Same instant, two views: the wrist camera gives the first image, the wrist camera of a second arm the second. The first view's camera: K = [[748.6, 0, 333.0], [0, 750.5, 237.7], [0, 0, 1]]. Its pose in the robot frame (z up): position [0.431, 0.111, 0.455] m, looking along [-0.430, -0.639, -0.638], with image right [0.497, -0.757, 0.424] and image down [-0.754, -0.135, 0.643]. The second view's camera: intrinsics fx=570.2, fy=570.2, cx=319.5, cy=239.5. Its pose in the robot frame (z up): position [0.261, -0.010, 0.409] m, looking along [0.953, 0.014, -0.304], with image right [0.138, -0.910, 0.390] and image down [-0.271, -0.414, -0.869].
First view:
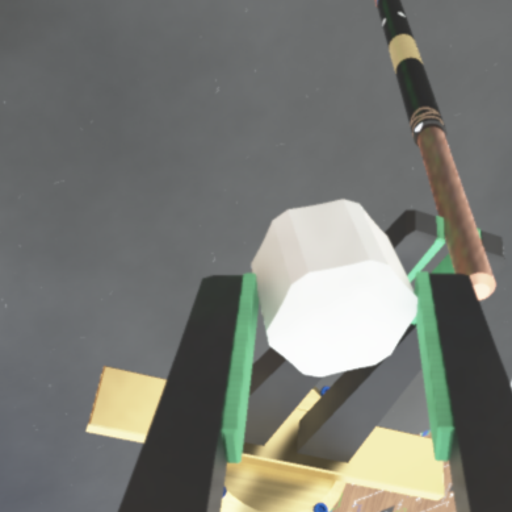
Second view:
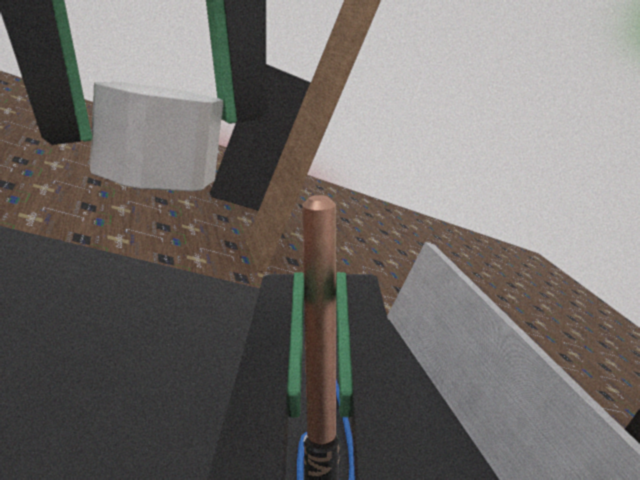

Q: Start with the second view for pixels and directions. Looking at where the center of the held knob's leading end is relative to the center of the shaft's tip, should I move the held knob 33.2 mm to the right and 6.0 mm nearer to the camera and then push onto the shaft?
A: Not yet. Swing the held knob's tail end 10° to the left and 2° nearer to the camera, pivoting on its leading end. Then make that move, and guide it straight on.
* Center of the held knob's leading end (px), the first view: (320, 256)
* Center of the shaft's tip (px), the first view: (479, 291)
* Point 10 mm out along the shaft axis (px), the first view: (490, 327)
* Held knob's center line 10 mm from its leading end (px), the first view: (333, 292)
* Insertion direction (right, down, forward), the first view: [-0.05, -0.60, 0.80]
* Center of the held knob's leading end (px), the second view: (154, 176)
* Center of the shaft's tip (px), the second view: (319, 198)
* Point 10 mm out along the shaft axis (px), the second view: (318, 149)
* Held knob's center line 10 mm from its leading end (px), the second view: (158, 127)
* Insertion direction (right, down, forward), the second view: [0.01, 0.94, 0.35]
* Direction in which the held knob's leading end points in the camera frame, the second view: [-0.16, 0.95, 0.28]
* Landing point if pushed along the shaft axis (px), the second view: (156, 198)
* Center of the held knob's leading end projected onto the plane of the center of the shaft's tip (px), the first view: (319, 240)
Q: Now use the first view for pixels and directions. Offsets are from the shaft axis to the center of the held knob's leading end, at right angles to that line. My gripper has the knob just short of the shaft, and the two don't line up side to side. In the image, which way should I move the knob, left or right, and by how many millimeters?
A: Right, 27.4 mm
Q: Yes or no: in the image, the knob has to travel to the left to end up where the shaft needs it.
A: No
